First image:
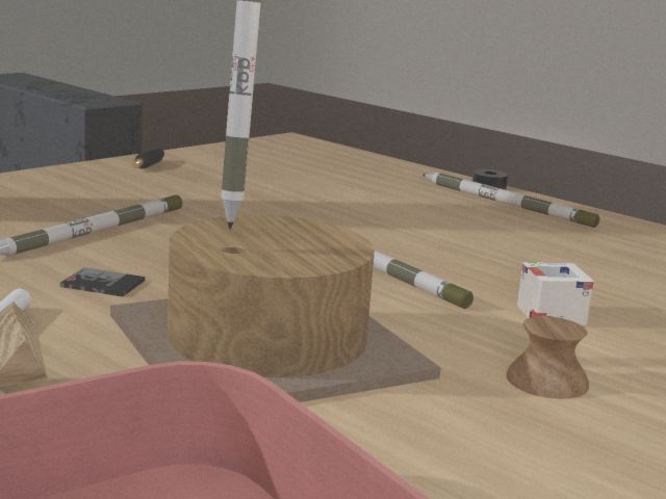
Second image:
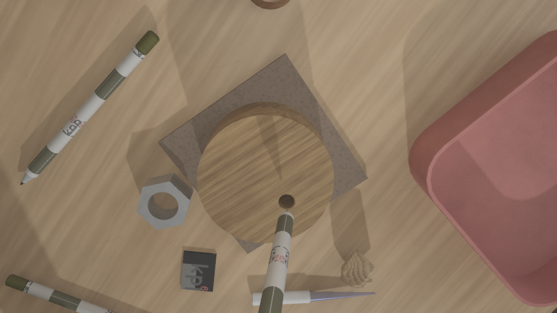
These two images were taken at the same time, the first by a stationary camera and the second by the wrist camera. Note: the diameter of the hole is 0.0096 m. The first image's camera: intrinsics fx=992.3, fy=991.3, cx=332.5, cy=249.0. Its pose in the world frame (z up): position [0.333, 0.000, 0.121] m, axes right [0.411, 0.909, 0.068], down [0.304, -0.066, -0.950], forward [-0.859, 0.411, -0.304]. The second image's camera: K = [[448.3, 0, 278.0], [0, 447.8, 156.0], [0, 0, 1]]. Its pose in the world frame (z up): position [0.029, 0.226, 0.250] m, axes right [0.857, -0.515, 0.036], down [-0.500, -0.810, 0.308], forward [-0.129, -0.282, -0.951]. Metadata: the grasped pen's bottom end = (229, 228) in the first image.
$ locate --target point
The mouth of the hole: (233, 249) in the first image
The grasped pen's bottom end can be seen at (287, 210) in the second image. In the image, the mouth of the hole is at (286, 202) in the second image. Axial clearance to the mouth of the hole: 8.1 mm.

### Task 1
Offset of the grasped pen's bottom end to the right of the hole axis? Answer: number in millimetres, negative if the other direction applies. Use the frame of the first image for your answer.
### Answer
-1.8
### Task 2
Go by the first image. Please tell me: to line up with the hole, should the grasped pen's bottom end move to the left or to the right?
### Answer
Right
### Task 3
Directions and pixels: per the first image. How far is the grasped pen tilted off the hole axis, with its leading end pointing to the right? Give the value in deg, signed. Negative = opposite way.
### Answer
-2.5
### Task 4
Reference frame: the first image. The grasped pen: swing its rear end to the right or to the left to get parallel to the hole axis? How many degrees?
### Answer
Left, 2.5°
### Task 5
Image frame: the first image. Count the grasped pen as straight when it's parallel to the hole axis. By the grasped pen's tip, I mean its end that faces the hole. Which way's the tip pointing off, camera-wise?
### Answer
Toward the camera.
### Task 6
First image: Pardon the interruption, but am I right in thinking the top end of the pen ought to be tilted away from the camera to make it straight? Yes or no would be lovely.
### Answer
No
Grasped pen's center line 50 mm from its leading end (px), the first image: (240, 99)
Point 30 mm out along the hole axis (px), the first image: (236, 174)
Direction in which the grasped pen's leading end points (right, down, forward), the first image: [-0.10, 0.98, 0.18]
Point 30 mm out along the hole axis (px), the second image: (289, 224)
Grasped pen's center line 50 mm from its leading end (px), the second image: (280, 252)
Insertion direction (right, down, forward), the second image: [-0.04, -0.31, 0.95]
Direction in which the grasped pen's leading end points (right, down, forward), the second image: [0.09, -0.29, 0.95]
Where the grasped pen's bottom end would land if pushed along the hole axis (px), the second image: (286, 204)
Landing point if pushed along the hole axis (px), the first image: (229, 248)
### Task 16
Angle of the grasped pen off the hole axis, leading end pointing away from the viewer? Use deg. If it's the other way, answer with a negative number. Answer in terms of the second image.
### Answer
2.0
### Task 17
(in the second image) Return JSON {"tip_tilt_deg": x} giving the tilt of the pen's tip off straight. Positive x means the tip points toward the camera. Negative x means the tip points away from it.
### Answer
{"tip_tilt_deg": -2.0}
